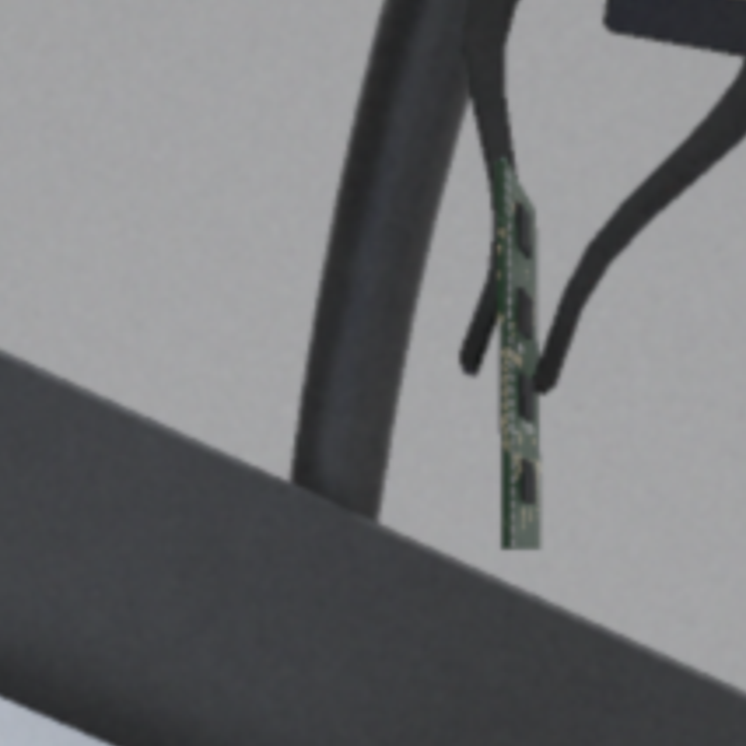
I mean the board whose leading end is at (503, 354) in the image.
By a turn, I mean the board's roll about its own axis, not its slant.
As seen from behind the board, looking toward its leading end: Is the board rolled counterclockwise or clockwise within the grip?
Clockwise
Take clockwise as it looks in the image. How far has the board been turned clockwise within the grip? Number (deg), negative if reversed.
-17
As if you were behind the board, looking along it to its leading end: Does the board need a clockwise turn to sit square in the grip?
No
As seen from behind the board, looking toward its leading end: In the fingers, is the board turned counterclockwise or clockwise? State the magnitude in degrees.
Clockwise, 17°
